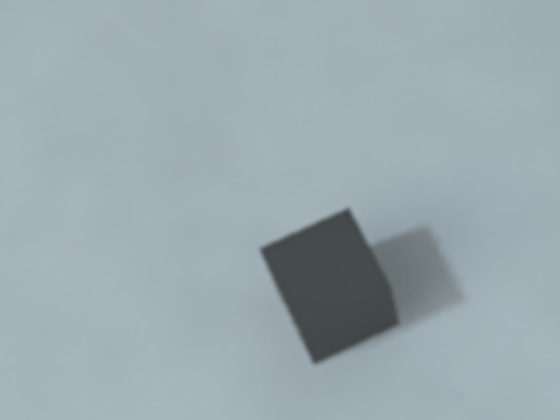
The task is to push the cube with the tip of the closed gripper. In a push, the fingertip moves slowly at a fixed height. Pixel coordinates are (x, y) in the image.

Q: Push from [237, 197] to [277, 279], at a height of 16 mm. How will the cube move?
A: It slides, and turns counterclockwise by about 45° (seen from above).

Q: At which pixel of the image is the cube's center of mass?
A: [331, 287]

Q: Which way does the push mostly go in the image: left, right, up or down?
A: down
